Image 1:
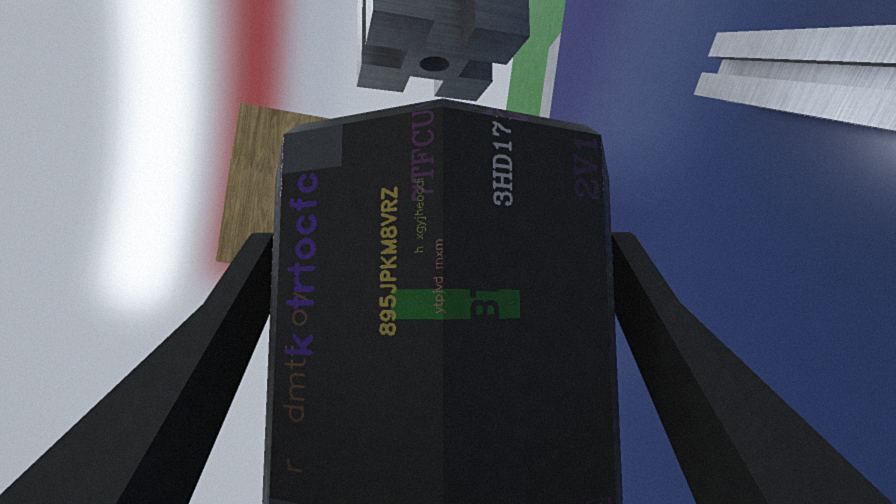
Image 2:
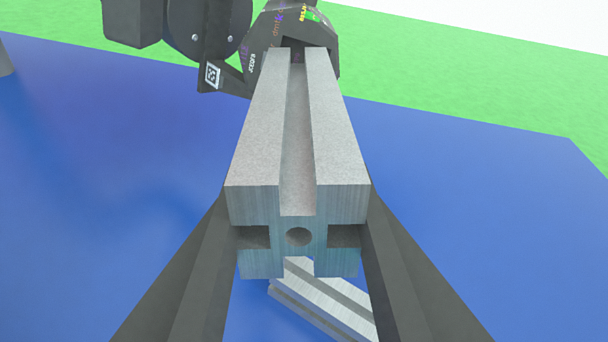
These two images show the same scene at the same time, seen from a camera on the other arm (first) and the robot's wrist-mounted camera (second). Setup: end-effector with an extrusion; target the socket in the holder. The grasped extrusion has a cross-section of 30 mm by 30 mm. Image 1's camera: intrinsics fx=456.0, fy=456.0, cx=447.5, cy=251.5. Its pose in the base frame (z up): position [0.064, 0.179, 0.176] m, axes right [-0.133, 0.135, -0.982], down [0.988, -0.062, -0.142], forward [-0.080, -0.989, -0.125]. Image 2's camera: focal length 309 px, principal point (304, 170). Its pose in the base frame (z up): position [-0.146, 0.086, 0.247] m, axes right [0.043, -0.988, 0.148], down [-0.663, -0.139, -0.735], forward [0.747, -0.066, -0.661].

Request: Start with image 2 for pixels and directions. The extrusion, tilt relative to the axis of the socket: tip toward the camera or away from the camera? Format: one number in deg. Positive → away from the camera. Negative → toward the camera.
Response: 0
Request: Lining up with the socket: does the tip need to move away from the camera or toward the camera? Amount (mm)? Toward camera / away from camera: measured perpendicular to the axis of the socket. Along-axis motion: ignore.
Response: 2.3 mm away
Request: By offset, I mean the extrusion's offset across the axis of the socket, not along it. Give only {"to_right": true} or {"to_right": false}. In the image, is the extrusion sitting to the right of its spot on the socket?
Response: {"to_right": false}
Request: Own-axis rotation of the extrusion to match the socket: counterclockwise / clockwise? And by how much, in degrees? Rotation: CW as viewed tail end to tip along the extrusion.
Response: 16 degrees clockwise
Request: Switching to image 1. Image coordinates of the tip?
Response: (434, 64)
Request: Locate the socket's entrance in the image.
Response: (442, 176)
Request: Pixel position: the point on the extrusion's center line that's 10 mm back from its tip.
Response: (434, 20)
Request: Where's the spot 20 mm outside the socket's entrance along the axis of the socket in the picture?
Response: (442, 87)
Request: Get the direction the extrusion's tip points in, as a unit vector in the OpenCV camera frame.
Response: [0.01, 0.99, -0.10]
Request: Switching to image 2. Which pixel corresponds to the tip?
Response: (297, 75)
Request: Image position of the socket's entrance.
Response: (300, 67)
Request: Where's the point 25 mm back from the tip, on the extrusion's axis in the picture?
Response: (297, 91)
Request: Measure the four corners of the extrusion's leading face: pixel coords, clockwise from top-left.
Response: (268, 47), (325, 47), (323, 101), (272, 101)
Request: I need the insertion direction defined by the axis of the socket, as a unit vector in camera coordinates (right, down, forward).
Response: [-0.02, -0.57, 0.82]
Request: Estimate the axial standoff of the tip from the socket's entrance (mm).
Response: 23.9
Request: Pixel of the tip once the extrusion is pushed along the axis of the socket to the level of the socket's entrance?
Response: (297, 63)
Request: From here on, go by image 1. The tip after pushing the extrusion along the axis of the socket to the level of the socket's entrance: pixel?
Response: (434, 173)
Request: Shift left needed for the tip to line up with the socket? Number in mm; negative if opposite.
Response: -1.7
